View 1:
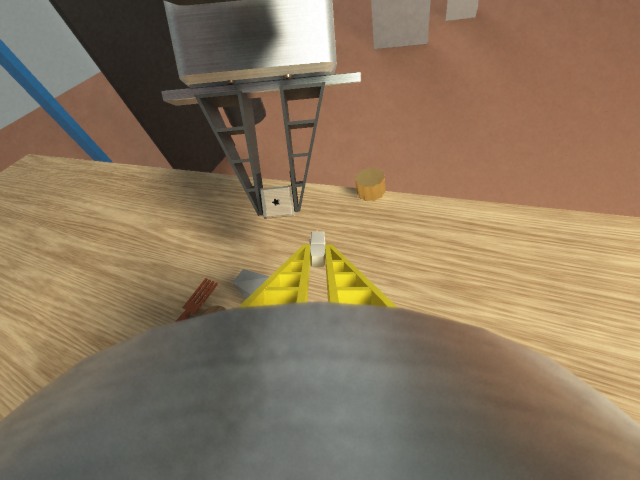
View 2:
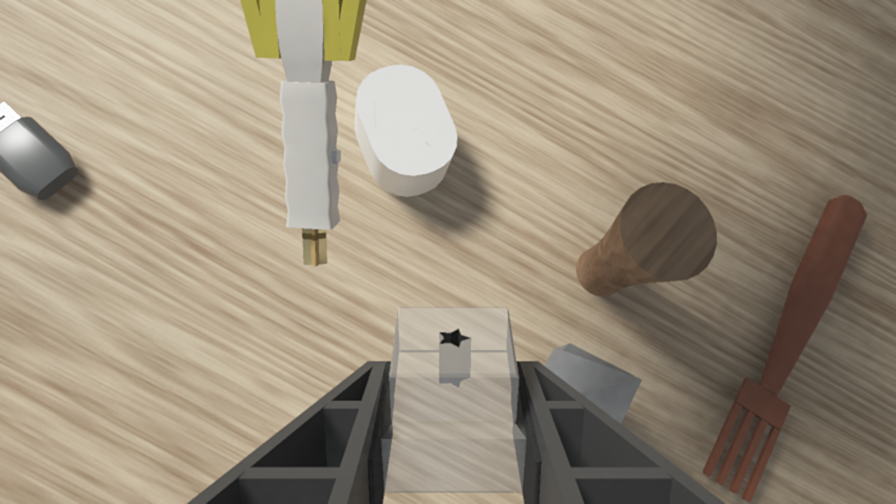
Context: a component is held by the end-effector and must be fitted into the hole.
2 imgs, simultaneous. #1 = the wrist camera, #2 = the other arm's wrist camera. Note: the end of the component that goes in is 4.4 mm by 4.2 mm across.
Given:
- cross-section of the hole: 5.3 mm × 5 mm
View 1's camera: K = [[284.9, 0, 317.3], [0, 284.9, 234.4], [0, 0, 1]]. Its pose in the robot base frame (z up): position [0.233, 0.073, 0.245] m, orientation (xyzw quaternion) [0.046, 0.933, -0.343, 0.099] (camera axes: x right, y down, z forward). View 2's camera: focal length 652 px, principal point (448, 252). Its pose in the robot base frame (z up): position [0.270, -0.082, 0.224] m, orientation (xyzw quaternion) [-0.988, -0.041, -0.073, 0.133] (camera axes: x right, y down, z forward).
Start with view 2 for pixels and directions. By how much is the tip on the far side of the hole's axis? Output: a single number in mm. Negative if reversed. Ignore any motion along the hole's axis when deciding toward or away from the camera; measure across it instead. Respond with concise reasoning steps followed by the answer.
Tip at (315, 263), hole at (453, 337)
Gap along the axis ≈ 0.5 mm
Pushed straight in, it lands at (315, 265)
Its miss has a component of 80.7 px farther from the camera
Scale that way ≈ 3.05 px/mm
Offset = 80.7 / 3.05 = 26.5 mm
Answer: +26.5
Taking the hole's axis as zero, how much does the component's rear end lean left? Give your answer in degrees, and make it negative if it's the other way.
-3
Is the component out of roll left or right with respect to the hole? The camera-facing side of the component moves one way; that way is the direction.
left
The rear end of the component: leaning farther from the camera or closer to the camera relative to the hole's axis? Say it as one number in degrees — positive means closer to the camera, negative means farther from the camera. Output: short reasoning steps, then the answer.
If it were straight, the component would be seen about 62° from end-on
It's seen about 70° from end-on
Its rear end leans 70 - 62 = 8° farther from the camera, so its tip points closer to the camera
Answer: -8
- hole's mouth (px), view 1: (275, 202)
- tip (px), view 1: (317, 233)
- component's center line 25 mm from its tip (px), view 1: (317, 243)
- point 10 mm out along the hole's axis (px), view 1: (273, 201)
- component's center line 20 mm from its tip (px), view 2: (311, 157)
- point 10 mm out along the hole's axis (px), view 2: (453, 282)
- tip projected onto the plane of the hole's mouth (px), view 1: (317, 233)
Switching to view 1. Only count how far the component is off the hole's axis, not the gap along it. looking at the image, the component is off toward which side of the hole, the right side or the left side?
the right side
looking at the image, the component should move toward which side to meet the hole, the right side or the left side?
the left side
